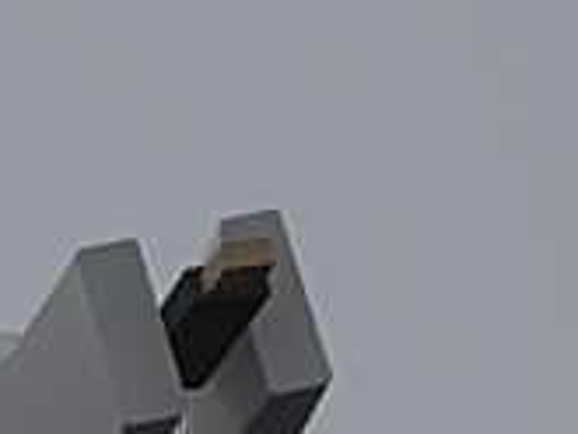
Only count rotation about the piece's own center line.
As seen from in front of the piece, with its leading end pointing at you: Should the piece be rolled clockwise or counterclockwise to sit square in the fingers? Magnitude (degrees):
6° counterclockwise
